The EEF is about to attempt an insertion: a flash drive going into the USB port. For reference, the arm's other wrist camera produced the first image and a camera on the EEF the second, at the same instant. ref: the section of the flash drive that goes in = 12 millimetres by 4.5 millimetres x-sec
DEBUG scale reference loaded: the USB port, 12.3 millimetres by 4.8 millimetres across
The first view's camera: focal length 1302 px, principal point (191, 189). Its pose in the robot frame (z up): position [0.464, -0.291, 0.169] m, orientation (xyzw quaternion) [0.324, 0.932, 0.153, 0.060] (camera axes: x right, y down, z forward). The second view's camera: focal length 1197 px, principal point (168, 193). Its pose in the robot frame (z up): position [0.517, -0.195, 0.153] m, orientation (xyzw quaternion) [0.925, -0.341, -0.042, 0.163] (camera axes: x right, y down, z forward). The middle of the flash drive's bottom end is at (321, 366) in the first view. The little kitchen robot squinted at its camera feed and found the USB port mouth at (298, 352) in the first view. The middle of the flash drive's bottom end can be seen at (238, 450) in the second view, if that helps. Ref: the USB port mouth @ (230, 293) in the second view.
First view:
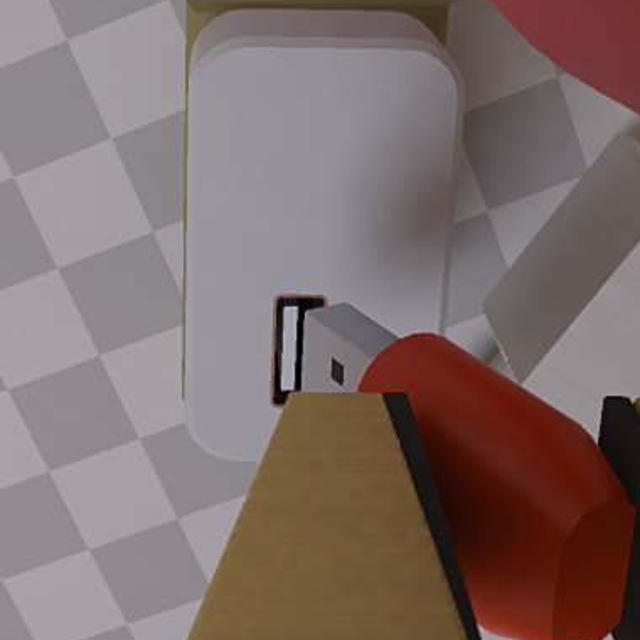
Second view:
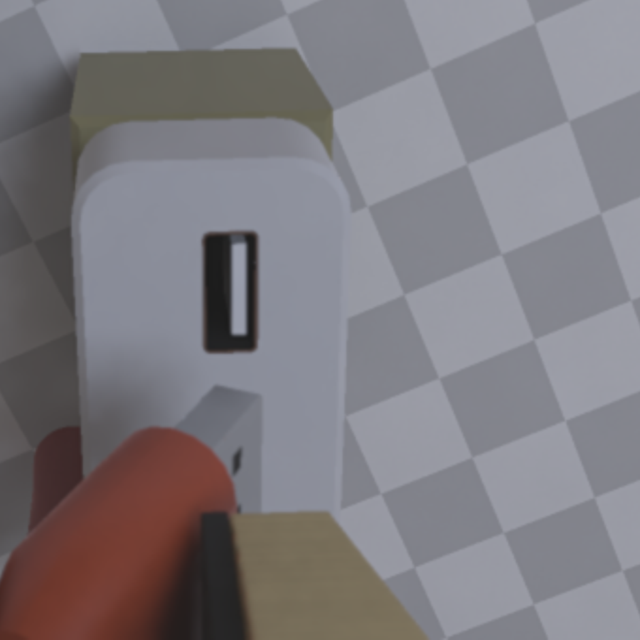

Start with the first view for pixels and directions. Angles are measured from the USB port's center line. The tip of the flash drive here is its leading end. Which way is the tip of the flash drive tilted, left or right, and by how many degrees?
Left, 27 degrees
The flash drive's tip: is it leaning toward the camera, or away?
toward
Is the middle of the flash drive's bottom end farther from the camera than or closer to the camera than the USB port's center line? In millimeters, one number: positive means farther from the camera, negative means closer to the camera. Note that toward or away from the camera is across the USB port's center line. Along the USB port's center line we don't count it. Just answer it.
-7
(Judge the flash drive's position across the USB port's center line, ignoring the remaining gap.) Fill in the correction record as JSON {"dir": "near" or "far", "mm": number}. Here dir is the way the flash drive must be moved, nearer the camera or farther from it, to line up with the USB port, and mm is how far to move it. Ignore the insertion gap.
{"dir": "far", "mm": 7}
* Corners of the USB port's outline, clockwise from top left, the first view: (276, 296), (324, 297), (319, 405), (272, 405)
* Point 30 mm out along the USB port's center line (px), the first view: (322, 514)
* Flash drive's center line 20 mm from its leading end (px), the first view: (463, 475)
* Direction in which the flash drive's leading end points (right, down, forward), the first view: [-0.46, -0.30, 0.84]
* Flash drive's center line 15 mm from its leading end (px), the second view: (160, 545)
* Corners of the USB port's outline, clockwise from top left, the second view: (205, 234), (255, 233), (254, 349), (206, 351)
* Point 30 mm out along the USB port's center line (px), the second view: (263, 459)
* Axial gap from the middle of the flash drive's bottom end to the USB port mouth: 17 mm
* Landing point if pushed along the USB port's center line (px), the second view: (223, 358)
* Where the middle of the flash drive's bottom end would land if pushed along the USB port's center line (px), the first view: (308, 289)
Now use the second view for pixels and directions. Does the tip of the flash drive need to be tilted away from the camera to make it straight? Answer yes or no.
no
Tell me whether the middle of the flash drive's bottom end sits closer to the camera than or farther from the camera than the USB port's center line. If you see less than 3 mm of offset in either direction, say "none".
Farther
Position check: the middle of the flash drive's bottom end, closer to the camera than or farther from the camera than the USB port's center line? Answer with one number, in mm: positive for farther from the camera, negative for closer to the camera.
7
